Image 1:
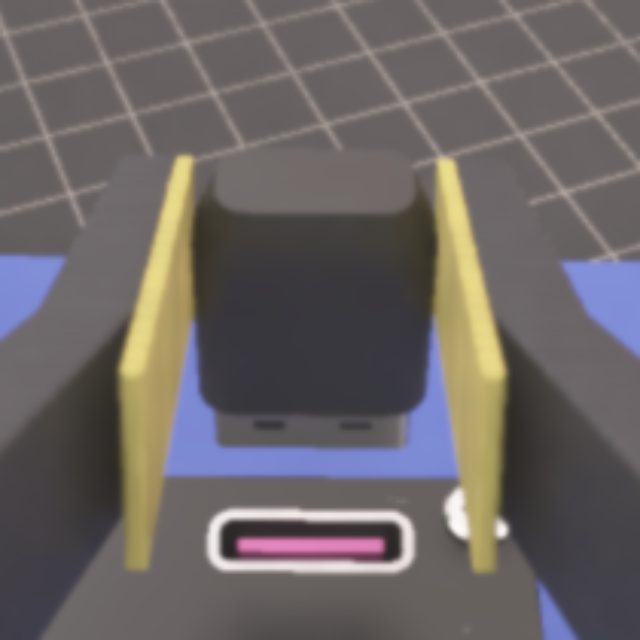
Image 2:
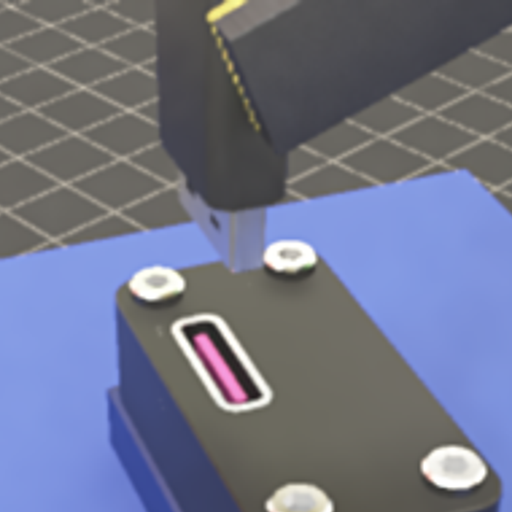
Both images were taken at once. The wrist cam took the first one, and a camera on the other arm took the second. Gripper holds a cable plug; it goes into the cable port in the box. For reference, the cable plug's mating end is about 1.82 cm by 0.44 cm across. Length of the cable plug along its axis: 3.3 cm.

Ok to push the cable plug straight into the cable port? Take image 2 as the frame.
Yes. It's lined up and straight, so slide it straight in.
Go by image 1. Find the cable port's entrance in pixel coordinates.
[311, 540]
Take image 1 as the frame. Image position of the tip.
[312, 430]
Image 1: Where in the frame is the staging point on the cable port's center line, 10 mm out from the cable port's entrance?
[311, 480]
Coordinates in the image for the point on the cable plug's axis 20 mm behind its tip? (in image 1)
[313, 285]
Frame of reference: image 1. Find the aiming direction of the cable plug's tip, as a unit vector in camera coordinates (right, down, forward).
[-0.02, 0.79, 0.61]
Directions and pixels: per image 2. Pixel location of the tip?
[220, 232]
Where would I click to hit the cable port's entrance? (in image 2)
[220, 361]
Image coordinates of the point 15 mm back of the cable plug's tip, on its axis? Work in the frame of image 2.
[221, 107]
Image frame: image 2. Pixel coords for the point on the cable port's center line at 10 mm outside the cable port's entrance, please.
[220, 291]
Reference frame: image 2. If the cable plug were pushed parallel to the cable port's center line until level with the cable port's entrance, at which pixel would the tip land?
[220, 361]
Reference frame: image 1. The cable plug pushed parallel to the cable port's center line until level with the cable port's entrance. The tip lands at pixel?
[311, 540]
